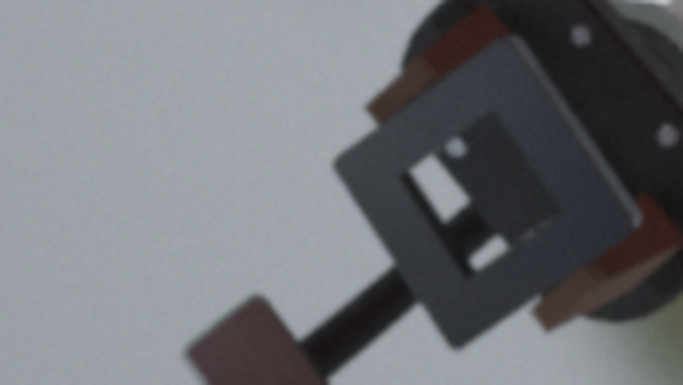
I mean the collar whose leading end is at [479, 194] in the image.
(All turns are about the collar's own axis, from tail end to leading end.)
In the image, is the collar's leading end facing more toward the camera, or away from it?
Toward
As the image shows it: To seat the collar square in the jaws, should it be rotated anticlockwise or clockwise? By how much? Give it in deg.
6° anticlockwise
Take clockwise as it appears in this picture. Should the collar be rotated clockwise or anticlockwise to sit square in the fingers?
Anticlockwise
